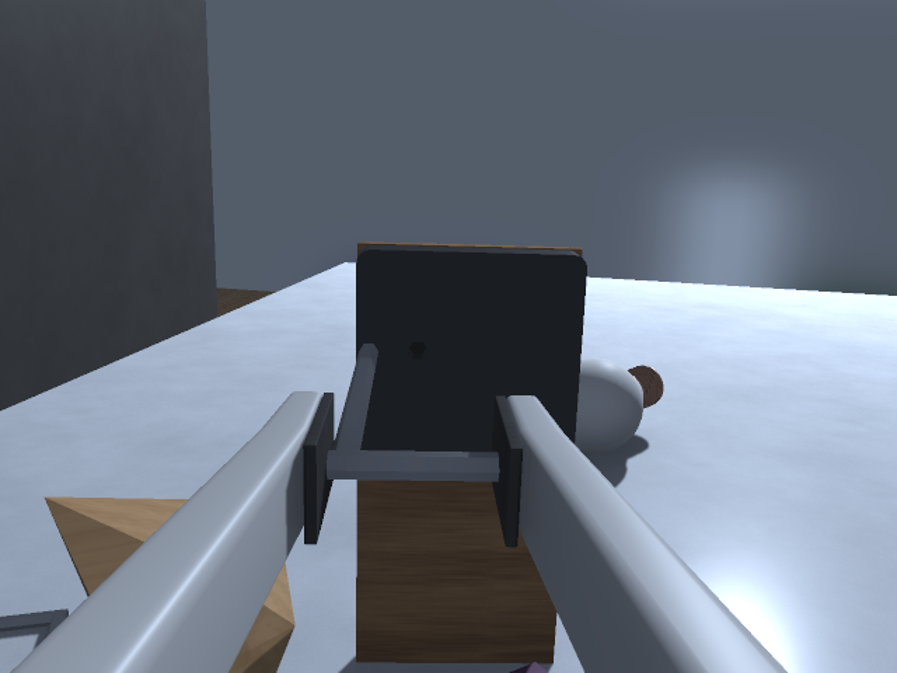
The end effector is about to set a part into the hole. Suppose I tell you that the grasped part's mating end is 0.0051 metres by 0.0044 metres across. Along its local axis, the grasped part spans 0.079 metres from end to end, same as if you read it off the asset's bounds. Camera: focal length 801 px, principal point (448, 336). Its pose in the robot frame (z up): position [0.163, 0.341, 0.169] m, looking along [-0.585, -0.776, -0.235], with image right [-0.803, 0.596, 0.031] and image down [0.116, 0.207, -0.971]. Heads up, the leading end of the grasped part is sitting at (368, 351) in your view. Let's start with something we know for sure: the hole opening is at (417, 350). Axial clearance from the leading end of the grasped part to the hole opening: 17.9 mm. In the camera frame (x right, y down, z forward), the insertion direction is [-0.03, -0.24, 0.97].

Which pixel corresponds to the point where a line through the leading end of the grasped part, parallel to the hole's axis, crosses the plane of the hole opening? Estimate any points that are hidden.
(372, 335)
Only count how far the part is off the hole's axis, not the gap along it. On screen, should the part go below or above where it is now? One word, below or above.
below
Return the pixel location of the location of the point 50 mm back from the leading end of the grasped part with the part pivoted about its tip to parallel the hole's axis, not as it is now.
(353, 413)
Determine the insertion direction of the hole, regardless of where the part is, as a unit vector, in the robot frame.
[-0.57, -0.82, 0.00]
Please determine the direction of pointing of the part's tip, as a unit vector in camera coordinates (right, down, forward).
[-0.04, -0.24, 0.97]
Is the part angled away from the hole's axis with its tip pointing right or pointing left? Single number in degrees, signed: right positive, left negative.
-0.2
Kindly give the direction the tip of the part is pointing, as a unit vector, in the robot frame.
[-0.56, -0.83, 0.00]
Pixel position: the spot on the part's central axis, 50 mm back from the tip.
(354, 413)
